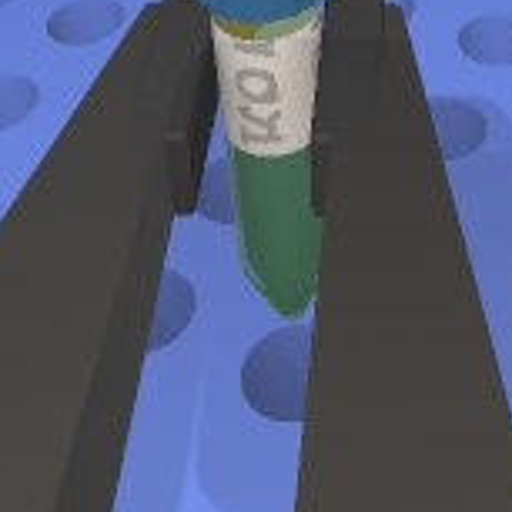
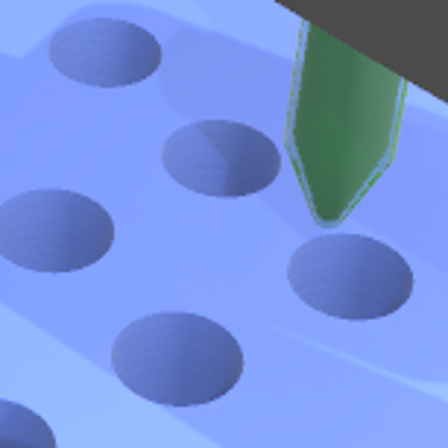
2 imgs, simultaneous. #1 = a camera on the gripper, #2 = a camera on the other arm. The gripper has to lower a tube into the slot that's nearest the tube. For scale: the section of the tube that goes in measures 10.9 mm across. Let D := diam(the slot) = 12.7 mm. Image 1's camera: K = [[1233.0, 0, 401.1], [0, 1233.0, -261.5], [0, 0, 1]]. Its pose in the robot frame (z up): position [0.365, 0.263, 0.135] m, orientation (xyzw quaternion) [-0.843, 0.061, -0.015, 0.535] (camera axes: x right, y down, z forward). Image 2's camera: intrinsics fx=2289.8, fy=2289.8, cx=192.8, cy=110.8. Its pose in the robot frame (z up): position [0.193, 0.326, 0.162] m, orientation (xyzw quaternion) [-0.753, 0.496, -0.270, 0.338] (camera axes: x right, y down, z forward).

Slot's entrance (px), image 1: (295, 371)
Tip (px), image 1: (292, 311)
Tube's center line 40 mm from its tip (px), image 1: (268, 39)
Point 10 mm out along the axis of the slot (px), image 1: (288, 311)
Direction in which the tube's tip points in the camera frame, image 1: [0.02, 0.90, 0.44]
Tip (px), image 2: (327, 220)
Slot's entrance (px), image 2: (350, 275)
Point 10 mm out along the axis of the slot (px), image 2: (362, 200)
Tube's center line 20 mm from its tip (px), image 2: (354, 58)
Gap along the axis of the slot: 6 mm
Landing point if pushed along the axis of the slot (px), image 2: (320, 265)
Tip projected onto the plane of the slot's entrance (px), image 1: (296, 347)
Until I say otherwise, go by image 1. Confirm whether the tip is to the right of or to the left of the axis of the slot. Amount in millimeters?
0 mm
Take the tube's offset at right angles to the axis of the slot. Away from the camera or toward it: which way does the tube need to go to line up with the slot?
toward
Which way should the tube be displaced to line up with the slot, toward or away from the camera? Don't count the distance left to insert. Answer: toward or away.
toward
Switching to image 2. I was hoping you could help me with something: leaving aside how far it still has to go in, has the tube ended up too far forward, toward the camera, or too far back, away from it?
back
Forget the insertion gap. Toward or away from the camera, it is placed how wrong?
Too far away from the camera
